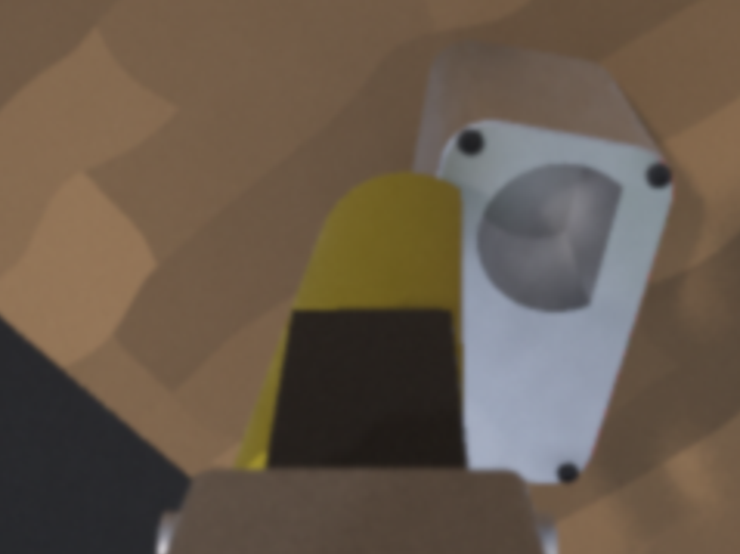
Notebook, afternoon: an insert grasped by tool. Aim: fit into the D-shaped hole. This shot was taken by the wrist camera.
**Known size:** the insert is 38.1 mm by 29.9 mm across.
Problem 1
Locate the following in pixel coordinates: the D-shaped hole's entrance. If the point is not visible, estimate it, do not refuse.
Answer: (560, 240)
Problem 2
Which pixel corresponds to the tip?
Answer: (407, 259)
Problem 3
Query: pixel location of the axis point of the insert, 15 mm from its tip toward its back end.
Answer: (404, 284)
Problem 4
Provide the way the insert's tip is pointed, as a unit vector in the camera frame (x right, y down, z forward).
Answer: [0.06, -0.57, 0.82]
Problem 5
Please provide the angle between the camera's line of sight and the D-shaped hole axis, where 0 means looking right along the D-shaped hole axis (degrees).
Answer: 27.0
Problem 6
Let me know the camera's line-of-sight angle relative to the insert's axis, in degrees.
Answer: 19.7
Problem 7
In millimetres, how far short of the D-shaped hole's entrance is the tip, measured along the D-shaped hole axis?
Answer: 18.5 mm
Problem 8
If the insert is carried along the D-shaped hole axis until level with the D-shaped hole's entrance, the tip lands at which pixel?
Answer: (406, 222)
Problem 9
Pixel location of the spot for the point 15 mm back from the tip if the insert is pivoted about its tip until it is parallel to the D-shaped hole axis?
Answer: (408, 292)
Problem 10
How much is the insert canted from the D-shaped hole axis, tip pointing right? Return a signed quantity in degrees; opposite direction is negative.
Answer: 1.9
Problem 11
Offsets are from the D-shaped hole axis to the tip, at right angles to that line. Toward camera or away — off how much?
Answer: 11.0 mm toward the camera.
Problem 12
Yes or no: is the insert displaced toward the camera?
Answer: Yes
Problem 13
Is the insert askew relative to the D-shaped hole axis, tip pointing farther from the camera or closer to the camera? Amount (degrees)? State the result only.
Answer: 7.6° farther
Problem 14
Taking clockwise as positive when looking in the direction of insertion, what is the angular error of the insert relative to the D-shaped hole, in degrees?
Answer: -8.4°
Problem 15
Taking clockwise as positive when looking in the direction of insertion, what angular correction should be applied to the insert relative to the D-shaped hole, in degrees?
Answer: 8.4°
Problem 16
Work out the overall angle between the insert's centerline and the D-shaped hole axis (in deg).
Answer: 7.8
